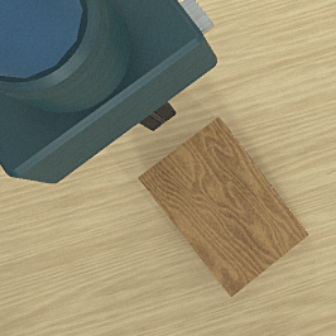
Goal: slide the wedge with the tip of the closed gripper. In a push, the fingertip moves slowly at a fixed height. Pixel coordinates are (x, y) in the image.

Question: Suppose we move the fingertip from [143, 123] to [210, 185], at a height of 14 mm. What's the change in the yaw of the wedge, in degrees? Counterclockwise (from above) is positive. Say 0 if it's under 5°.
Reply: 0
